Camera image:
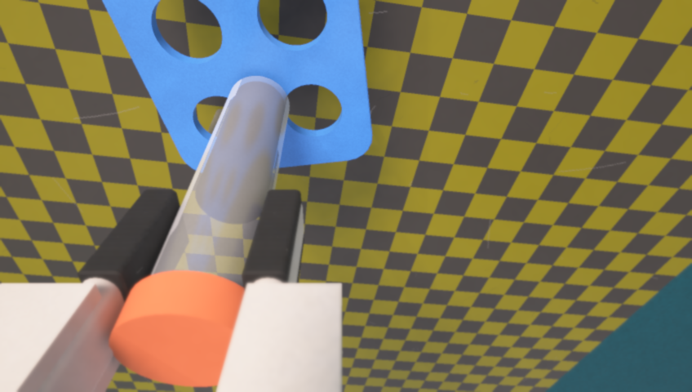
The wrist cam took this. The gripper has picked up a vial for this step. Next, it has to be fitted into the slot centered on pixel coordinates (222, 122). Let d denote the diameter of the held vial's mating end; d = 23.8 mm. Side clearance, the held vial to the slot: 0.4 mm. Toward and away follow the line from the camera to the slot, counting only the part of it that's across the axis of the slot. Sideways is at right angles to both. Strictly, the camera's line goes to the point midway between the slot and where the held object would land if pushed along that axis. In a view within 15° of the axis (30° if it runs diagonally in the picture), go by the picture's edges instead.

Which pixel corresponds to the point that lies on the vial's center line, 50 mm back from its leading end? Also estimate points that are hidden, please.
[236, 180]

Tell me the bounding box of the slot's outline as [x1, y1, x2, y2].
[192, 95, 252, 146]

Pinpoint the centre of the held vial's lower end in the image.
[259, 102]

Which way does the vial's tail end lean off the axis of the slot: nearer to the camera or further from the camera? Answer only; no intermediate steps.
nearer

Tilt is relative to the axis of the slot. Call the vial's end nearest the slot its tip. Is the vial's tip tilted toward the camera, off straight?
No.

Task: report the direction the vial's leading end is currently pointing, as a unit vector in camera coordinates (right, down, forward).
[-0.02, -0.65, 0.76]

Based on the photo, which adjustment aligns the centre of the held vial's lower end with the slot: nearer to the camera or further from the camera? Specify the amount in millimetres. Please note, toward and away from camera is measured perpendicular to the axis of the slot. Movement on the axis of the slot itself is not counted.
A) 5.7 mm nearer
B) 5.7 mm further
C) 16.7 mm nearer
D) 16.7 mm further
D

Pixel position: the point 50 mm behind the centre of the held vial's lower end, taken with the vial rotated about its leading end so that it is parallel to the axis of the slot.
[235, 184]

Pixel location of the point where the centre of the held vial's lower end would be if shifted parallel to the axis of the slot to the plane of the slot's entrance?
[260, 100]

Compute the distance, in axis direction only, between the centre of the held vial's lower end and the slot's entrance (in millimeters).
2.0 mm
